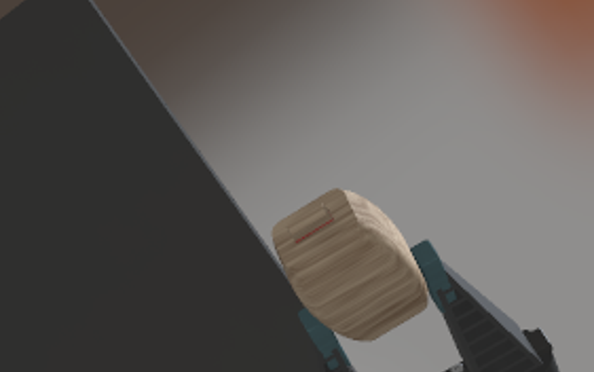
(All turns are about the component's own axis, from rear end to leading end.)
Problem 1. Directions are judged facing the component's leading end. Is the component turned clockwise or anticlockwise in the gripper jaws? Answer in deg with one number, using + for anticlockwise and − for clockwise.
-5

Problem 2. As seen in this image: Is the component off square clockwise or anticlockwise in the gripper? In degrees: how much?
5 degrees clockwise

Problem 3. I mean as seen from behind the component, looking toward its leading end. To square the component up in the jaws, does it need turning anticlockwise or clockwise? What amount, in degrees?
5 degrees clockwise
